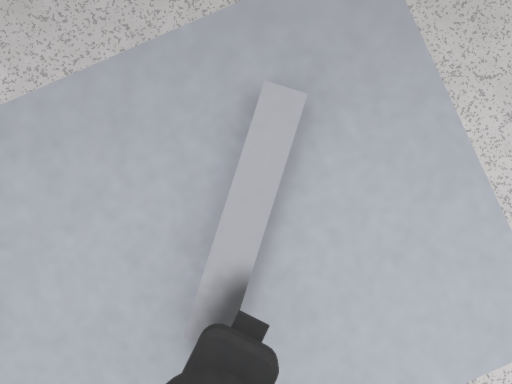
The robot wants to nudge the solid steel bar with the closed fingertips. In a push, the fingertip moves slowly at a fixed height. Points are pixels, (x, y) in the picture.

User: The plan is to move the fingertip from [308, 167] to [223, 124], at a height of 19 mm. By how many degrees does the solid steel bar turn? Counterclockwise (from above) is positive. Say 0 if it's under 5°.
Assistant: 29
